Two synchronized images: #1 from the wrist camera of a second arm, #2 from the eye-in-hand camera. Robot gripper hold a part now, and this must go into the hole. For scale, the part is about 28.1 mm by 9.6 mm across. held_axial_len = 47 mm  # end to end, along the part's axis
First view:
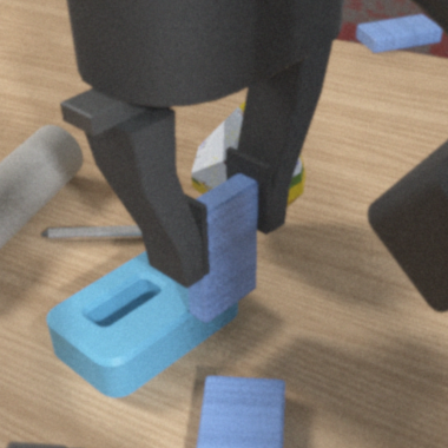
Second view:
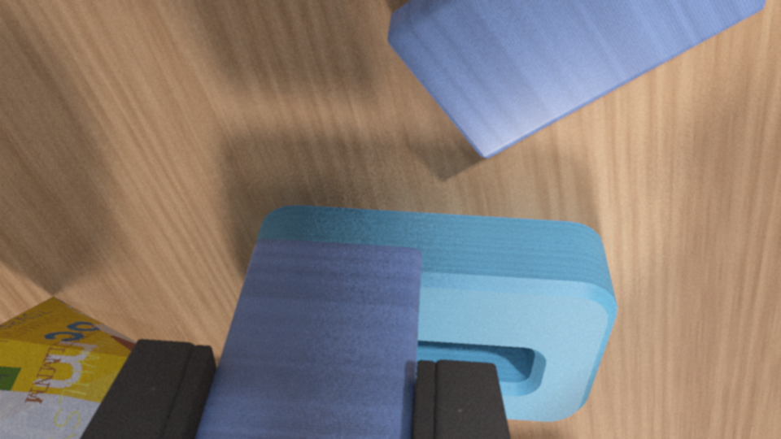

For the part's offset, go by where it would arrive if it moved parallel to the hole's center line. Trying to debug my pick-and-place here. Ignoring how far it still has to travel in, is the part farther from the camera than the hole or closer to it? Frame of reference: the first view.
Closer
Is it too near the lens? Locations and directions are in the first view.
Yes
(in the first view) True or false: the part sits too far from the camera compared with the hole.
False
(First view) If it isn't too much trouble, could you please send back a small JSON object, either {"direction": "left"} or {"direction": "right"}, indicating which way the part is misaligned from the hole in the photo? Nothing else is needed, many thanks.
{"direction": "right"}
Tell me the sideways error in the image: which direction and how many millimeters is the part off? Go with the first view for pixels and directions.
Right, 37.2 mm
